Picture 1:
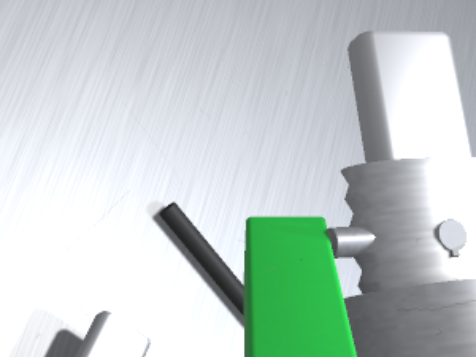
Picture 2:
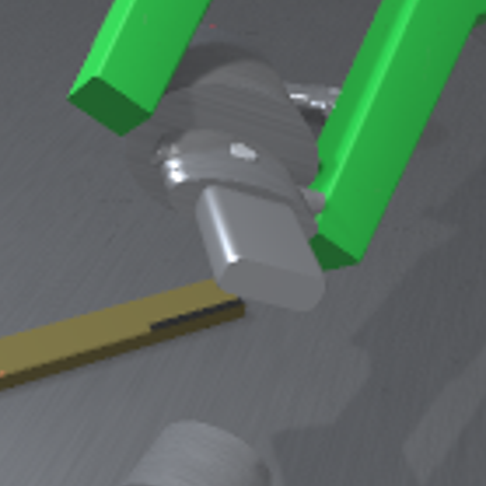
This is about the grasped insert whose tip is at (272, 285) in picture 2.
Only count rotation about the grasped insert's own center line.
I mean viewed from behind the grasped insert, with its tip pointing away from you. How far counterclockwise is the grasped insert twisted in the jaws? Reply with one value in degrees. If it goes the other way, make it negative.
-17

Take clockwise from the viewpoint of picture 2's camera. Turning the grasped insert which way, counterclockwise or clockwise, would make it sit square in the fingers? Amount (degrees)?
17° clockwise
